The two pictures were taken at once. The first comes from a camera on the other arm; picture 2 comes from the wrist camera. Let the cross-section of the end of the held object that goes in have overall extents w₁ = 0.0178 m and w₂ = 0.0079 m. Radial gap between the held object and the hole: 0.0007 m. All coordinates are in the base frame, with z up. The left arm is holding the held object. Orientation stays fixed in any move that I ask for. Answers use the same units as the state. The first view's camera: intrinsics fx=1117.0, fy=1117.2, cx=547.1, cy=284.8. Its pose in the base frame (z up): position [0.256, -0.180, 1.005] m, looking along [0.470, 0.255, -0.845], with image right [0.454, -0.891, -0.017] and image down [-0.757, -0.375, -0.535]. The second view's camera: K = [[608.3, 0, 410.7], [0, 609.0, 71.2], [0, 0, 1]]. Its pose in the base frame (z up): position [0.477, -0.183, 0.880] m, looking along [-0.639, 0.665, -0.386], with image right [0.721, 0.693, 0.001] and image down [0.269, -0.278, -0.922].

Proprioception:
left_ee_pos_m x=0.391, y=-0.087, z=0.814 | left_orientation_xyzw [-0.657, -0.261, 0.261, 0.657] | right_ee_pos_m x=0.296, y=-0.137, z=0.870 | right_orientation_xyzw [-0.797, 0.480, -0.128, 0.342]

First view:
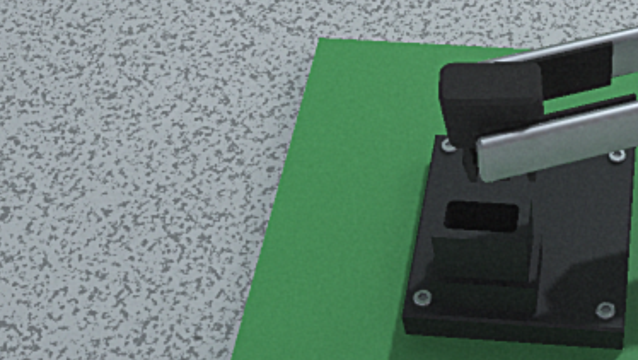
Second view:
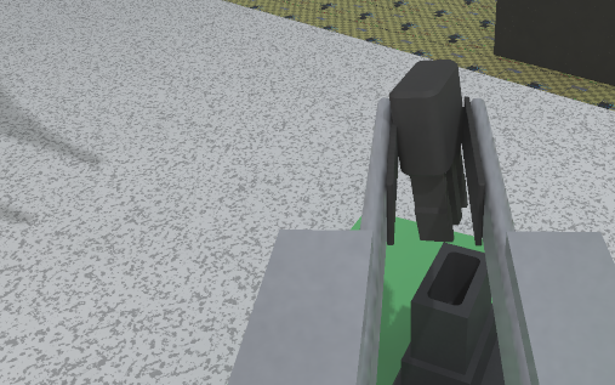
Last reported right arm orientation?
[-0.797, 0.480, -0.128, 0.342]

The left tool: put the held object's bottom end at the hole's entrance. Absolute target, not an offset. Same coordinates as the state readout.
x=0.389, y=-0.080, z=0.792

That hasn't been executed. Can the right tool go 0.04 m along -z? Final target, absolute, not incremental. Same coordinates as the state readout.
x=0.296, y=-0.137, z=0.830
